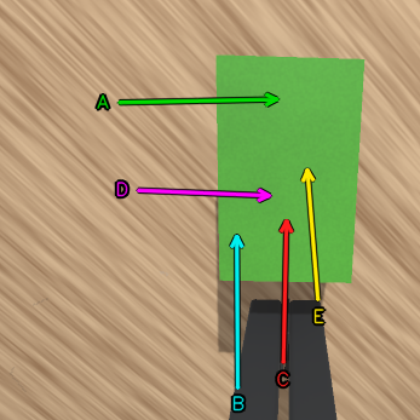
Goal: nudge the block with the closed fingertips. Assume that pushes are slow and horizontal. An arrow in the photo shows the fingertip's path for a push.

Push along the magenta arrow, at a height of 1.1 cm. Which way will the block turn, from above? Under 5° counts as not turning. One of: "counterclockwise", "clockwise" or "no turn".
counterclockwise
